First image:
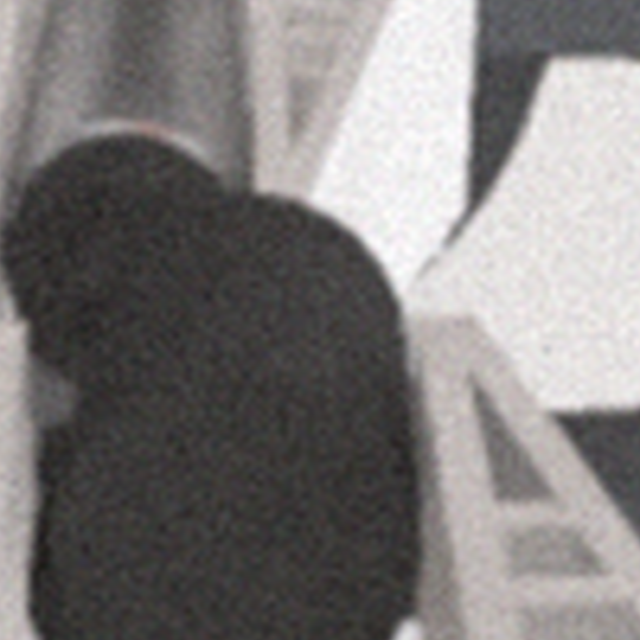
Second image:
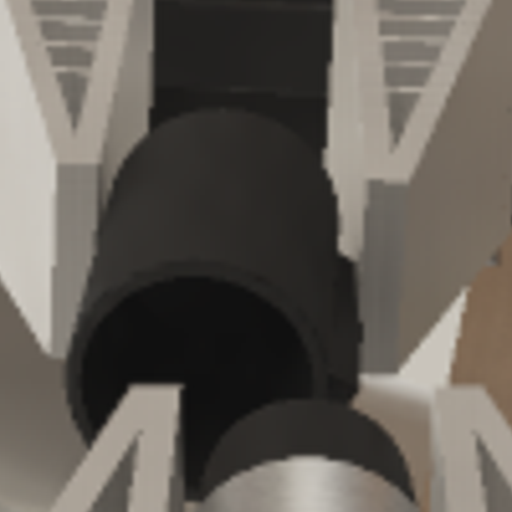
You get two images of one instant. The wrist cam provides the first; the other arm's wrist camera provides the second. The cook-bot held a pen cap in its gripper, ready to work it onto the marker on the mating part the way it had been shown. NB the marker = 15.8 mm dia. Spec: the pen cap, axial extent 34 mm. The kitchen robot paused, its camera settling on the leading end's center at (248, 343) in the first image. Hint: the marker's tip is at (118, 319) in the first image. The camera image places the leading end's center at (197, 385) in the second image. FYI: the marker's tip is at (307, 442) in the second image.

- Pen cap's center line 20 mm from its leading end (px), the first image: (241, 457)
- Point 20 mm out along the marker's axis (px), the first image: (111, 413)
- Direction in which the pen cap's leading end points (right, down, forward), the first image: [0.03, -0.29, 0.96]
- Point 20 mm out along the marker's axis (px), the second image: (307, 321)
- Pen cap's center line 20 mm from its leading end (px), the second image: (213, 281)
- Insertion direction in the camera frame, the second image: [0.00, 0.45, -0.89]
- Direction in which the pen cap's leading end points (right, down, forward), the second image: [-0.03, 0.42, -0.91]
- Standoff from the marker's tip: 7.4 mm
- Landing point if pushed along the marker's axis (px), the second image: (193, 432)
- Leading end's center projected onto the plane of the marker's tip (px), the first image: (246, 310)
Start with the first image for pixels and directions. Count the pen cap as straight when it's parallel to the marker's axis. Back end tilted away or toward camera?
away
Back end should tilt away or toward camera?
toward
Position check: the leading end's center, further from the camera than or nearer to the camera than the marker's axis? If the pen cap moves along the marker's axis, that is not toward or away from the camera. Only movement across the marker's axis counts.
Nearer
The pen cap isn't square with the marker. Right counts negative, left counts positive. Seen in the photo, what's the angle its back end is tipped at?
2°
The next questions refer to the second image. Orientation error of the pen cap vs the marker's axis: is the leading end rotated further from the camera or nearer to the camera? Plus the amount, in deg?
2° nearer
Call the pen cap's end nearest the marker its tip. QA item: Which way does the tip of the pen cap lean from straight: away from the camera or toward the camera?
The tip leans 2° toward the camera.
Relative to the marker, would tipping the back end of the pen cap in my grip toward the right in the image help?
No
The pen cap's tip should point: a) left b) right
b
